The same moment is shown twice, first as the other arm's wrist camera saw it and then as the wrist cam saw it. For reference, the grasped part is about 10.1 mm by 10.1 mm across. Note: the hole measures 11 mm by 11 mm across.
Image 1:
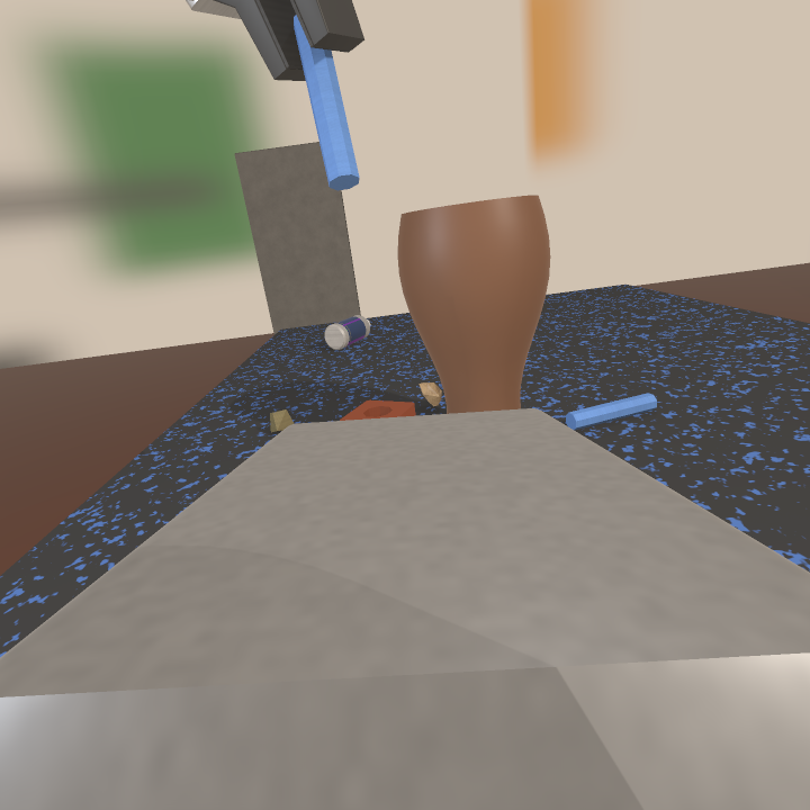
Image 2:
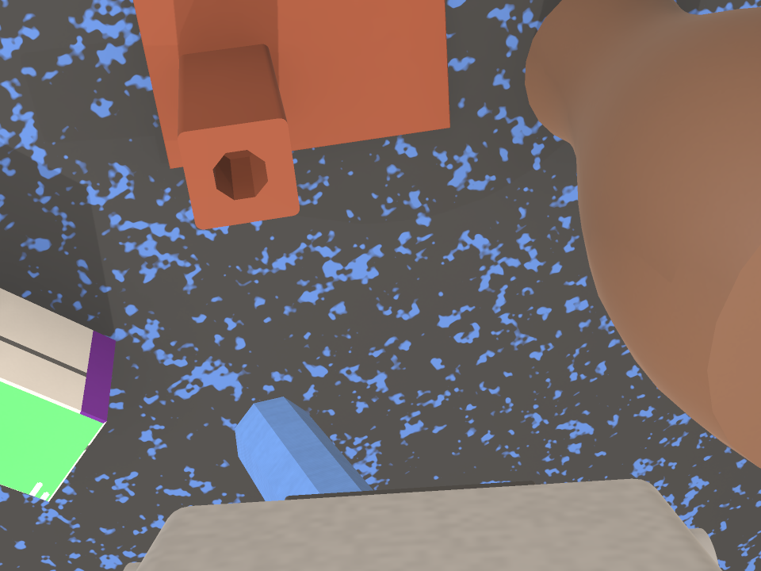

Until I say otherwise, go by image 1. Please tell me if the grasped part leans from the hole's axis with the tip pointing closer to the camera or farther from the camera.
closer
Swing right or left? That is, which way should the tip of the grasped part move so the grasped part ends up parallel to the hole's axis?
left
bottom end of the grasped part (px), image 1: [344, 182]
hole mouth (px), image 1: [377, 411]
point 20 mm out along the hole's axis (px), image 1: [370, 362]
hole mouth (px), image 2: [240, 175]
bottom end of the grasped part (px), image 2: [272, 433]
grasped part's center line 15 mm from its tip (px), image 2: [307, 482]
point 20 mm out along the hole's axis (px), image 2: [245, 218]
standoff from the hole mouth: 83.0 mm
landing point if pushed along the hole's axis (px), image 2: [241, 178]
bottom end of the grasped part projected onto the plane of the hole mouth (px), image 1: [379, 411]
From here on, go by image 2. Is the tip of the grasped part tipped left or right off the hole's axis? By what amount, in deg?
left, 13°
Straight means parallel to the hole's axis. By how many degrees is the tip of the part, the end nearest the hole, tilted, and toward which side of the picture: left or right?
13° to the left
